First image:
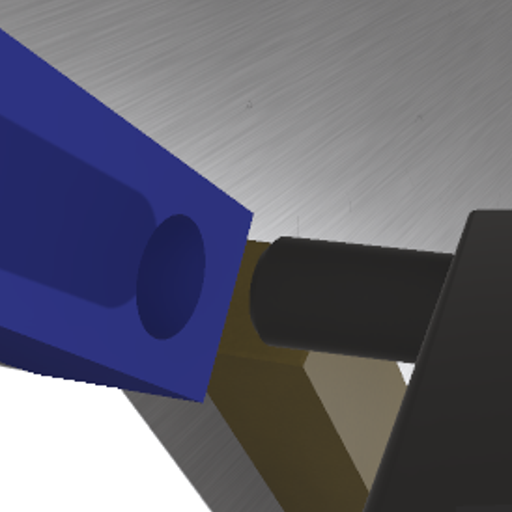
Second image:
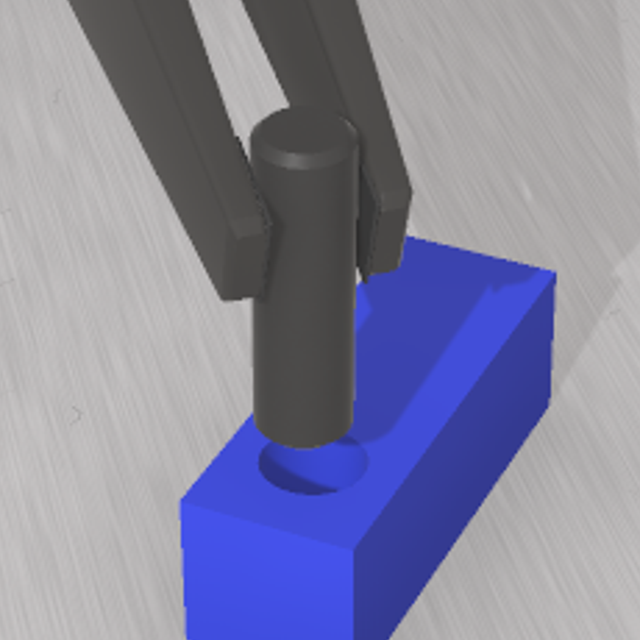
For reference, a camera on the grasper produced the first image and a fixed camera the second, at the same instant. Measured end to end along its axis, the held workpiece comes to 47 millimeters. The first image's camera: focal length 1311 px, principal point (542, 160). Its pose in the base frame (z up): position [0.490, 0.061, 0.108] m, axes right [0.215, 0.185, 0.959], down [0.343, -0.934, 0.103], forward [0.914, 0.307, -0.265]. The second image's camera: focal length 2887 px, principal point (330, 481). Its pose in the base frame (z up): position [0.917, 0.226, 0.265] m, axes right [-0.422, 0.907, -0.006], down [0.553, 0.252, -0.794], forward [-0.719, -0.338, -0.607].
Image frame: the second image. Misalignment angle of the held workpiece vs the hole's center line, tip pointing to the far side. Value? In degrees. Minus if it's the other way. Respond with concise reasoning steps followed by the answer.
Tip at (303, 423)
30 mm back along its center line: (303, 241)
If it were straight, that would be at (300, 235)
The difference has a component of 6.4 px to the near side
At about 4.22 px/mm, that's 6.4 / 4.22 = 1.5 mm
Its rear end leans asin(1.5 / 30) = 3° that way, so its tip points to the far side
Answer: 3
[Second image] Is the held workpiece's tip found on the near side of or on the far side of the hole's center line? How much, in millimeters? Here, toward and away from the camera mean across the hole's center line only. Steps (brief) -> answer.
The second image: tip at (303, 423), hole at (313, 461)
The first image: tip at (268, 289), hole at (172, 276)
Let g be the gap along the axis, d the offset away from the second image's camera, and s the offset to the right in the second image
s ≈ -1.3 mm
In the second image it looks 5.1 mm out along the axis: 0.8 g + 0.6 d = 5.1
In the first image it looks 11.5 mm out along the axis: 0.86 g - 0.49 d - 0.13 s = 11.5
Solving: g = 10.2 mm, d = -5.2 mm
Answer: 5.2 mm to the near side
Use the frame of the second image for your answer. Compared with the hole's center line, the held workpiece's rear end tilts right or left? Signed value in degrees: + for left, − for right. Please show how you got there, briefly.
Tip at (303, 423)
30 mm back along its center line: (303, 241)
If it were straight, that would be at (300, 235)
The difference has a component of 2.8 px right
At about 7.81 px/mm, that's 2.8 / 7.81 = 0.4 mm
Its rear end leans asin(0.4 / 30) = 1° that way, so its tip points left
Answer: -1
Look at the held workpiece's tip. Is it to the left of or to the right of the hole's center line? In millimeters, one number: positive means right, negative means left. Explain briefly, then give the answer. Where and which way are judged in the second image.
Tip at (303, 423), hole at (313, 461)
Gap along the axis ≈ 10.3 mm
Pushed straight in, it lands at (304, 484)
Its miss has a component of 9.2 px left
Scale that way ≈ 7.27 px/mm
Offset = 9.2 / 7.27 = 1.3 mm
Answer: -1.3
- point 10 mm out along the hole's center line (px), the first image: (246, 287)
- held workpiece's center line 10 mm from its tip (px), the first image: (345, 298)
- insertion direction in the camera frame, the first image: [-0.96, -0.10, 0.26]
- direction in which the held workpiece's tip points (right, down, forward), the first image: [-0.97, -0.09, 0.22]
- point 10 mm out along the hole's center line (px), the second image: (312, 402)
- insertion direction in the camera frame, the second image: [0.01, 0.79, 0.61]
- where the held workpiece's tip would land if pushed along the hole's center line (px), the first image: (194, 279)
